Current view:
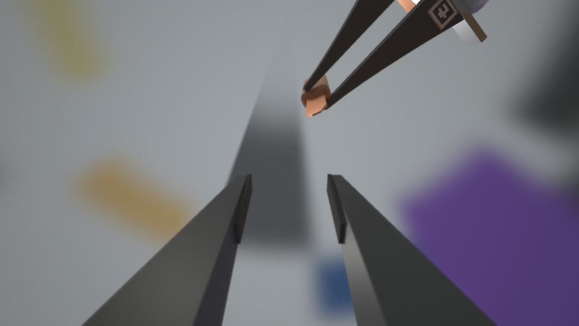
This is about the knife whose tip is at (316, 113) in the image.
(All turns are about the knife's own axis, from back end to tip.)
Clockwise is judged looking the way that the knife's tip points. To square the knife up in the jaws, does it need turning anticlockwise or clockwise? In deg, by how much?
clockwise, 18.7°
